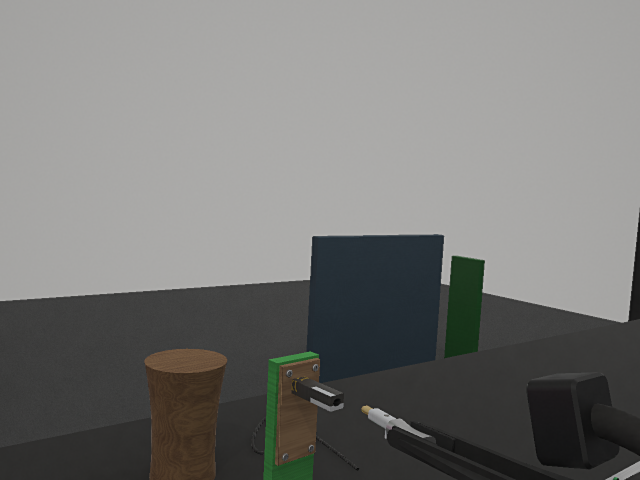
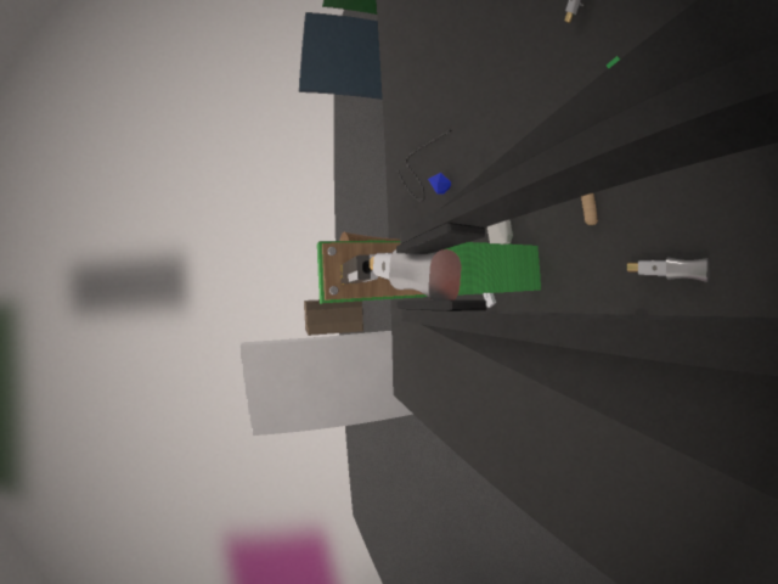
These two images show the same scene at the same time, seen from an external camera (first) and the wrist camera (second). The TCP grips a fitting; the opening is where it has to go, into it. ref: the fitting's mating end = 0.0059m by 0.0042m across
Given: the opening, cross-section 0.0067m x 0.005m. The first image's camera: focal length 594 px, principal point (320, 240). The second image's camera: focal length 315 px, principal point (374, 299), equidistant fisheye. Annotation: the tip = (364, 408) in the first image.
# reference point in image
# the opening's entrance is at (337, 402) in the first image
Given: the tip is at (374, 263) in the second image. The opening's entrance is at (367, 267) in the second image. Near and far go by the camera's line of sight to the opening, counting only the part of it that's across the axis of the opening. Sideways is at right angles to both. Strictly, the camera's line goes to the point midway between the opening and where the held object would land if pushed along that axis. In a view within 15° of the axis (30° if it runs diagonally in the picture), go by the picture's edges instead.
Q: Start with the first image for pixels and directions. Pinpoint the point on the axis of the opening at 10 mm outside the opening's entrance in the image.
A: (347, 407)

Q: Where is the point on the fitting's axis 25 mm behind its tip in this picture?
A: (389, 422)

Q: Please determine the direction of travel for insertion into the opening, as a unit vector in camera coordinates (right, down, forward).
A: [-0.66, -0.10, 0.75]

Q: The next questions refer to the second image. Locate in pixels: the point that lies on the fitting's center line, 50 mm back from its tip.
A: (428, 274)

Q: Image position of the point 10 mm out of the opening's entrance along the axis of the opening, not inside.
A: (372, 264)

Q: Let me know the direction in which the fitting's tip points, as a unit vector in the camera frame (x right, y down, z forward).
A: [-0.29, -0.16, 0.94]

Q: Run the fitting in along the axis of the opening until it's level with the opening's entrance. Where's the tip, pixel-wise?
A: (358, 269)

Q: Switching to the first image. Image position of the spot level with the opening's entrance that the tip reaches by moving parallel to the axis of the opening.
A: (336, 396)

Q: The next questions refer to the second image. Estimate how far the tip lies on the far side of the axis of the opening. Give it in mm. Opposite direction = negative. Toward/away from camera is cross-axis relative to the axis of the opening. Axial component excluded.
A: -4.8

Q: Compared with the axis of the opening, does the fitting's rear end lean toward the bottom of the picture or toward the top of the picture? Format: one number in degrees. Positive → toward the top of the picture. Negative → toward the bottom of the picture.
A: -9

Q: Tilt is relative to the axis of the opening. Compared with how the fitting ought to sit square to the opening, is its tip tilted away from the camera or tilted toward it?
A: Away from the camera

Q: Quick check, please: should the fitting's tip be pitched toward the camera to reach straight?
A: Yes
